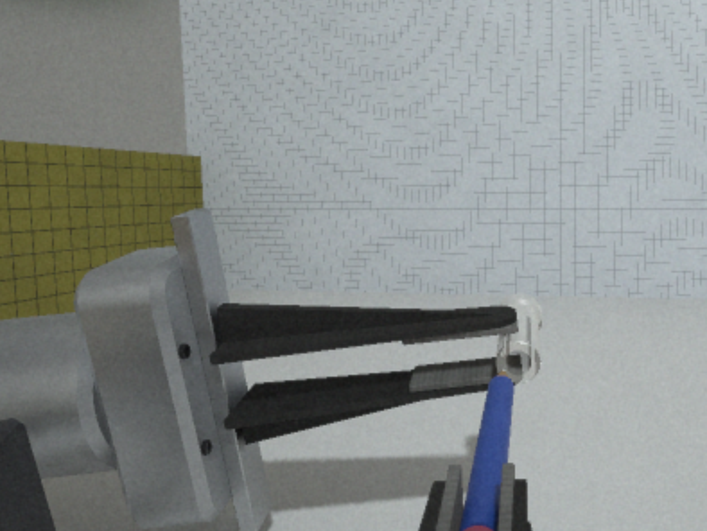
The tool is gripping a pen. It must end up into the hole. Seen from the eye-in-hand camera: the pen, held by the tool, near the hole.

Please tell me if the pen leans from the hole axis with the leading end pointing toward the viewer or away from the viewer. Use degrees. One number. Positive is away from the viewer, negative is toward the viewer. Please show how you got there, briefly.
Leading end at (503, 370)
50 mm back along its center line: (494, 431)
If it were straight, that would be at (497, 448)
The difference has a component of 16.2 px toward the viewer
At about 3.52 px/mm, that's 16.2 / 3.52 = 4.6 mm
Its tail end leans asin(4.6 / 50) = 5° that way, so its leading end points away from the viewer
Answer: 5
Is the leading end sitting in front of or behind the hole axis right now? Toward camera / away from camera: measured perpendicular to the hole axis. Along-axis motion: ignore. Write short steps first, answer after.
Leading end at (503, 370), hole at (518, 363)
Gap along the axis ≈ 0.6 mm
Pushed straight in, it lands at (503, 369)
Its miss has a component of 6.9 px away from the viewer
Scale that way ≈ 2.8 px/mm
Offset = 6.9 / 2.8 = 2.5 mm
Answer: behind
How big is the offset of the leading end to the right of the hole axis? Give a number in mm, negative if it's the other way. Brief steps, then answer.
Leading end at (503, 370), hole at (518, 363)
Gap along the axis ≈ 0.6 mm
Pushed straight in, it lands at (503, 369)
Its miss has a component of 13.9 px to the left
Scale that way ≈ 3.0 px/mm
Offset = 13.9 / 3.0 = 4.6 mm
Answer: -4.6
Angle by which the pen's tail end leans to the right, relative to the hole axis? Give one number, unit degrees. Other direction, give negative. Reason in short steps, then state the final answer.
Leading end at (503, 370)
50 mm back along its center line: (494, 431)
If it were straight, that would be at (497, 448)
The difference has a component of 3.0 px to the left
At about 3.88 px/mm, that's 3.0 / 3.88 = 0.8 mm
Its tail end leans asin(0.8 / 50) = 1° that way, so its leading end points to the right
Answer: -1
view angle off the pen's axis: 18°
